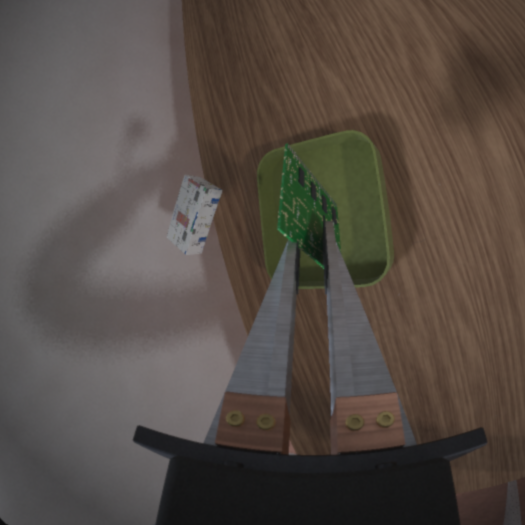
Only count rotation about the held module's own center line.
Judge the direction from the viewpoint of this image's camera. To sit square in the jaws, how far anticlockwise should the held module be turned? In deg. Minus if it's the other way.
-30
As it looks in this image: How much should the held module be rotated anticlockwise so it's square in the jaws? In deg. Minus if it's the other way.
-30
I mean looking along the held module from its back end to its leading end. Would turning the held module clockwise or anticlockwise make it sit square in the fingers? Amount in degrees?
30° clockwise
